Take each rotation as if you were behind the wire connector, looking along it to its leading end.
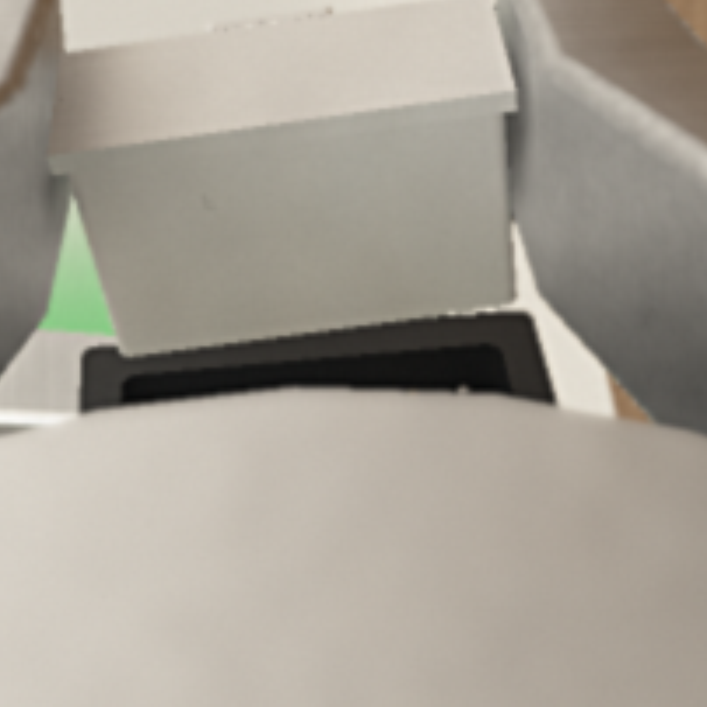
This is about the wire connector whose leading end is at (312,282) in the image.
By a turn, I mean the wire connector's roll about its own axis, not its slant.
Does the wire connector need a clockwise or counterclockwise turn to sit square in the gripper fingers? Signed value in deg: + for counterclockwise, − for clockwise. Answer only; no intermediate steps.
-2.0
